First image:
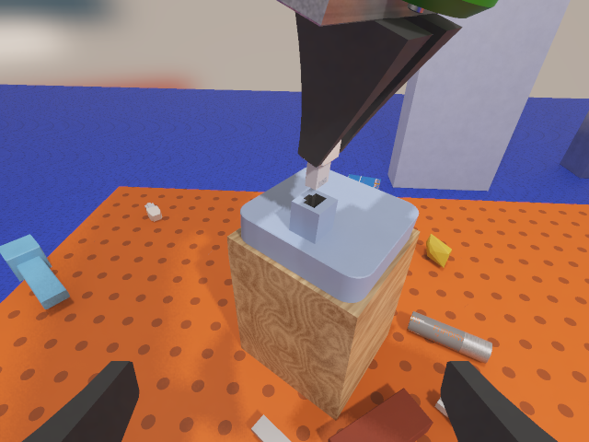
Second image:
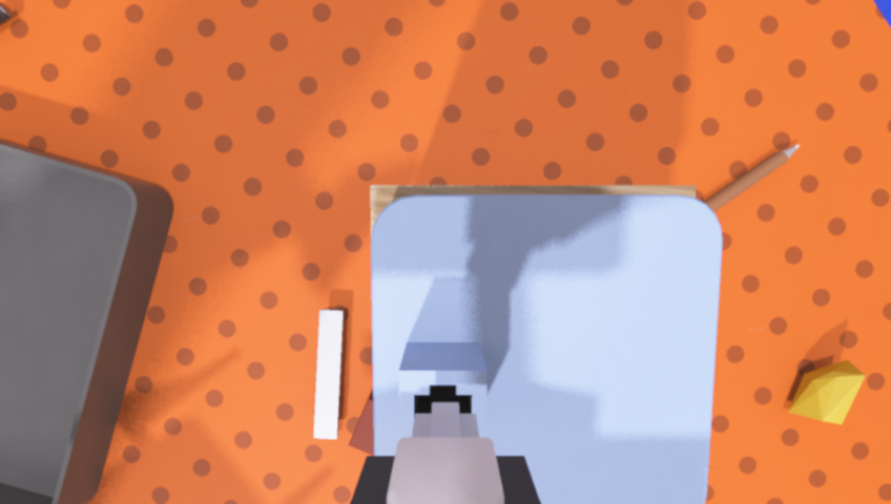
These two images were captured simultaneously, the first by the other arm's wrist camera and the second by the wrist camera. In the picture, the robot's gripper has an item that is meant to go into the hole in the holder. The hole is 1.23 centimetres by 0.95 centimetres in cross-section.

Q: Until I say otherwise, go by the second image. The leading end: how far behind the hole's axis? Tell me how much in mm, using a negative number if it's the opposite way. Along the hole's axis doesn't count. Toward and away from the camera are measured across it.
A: -0.9
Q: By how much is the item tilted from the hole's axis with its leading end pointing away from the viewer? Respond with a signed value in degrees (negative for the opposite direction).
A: 0
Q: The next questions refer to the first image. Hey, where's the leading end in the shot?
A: (316, 183)
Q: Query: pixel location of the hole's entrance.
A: (315, 200)
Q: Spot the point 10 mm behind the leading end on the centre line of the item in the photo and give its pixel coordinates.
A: (318, 166)
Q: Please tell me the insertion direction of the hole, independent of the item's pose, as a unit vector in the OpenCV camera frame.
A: [-0.07, 0.78, 0.62]
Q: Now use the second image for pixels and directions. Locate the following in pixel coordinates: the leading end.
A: (445, 429)
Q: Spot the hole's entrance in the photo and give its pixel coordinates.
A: (442, 411)
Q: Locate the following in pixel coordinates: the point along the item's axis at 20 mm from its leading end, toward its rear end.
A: (445, 493)
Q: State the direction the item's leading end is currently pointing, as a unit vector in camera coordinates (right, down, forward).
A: [0.00, -0.11, 0.99]
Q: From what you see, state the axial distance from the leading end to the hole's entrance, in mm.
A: 9.8 mm
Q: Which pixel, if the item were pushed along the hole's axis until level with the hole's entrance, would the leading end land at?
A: (445, 407)
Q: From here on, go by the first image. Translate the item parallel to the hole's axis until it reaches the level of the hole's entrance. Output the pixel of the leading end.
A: (314, 199)
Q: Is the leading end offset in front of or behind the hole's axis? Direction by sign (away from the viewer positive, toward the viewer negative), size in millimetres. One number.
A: +0.9
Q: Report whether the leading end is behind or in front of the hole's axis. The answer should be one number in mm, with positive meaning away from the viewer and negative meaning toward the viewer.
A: +0.9
